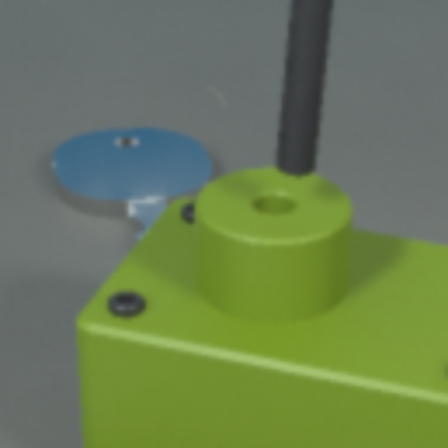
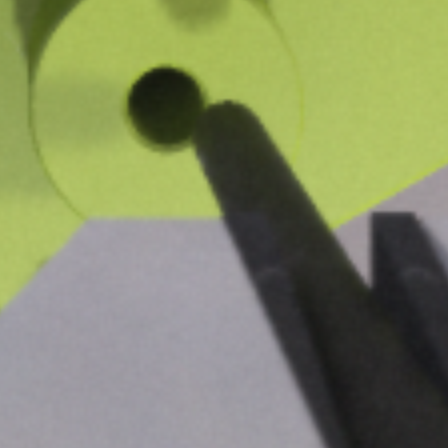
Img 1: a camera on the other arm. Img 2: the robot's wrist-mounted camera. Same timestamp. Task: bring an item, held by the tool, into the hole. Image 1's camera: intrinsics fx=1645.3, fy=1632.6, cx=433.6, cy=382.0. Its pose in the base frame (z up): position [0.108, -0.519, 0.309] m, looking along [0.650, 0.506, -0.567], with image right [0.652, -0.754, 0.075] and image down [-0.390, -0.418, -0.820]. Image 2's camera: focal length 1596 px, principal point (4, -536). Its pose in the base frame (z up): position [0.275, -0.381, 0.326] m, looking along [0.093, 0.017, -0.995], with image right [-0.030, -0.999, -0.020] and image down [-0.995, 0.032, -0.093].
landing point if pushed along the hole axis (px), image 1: (293, 213)
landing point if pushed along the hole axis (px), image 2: (217, 109)
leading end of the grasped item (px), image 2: (228, 138)
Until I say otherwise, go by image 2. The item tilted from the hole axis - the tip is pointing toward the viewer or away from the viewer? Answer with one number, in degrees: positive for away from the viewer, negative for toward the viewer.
4
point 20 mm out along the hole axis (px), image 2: (193, 211)
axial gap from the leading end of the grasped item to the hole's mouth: 6.3 mm
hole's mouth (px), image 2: (166, 107)
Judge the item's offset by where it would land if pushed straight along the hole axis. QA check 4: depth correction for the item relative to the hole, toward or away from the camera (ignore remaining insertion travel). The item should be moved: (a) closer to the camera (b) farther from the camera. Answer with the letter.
a
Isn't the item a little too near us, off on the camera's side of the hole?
No
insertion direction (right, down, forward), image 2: [0.02, 0.09, 1.00]
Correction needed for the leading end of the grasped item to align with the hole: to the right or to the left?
left
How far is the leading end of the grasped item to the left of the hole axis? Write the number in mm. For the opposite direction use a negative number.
-3.5
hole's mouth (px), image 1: (274, 202)
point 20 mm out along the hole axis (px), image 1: (277, 56)
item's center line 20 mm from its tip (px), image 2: (278, 229)
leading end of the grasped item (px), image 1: (295, 168)
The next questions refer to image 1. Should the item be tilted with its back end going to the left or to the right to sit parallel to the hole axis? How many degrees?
4° left
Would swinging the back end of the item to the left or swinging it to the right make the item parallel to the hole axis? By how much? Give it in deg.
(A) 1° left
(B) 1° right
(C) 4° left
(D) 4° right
C
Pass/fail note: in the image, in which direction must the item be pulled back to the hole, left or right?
Left
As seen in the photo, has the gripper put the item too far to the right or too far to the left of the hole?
It has put it too far to the right.
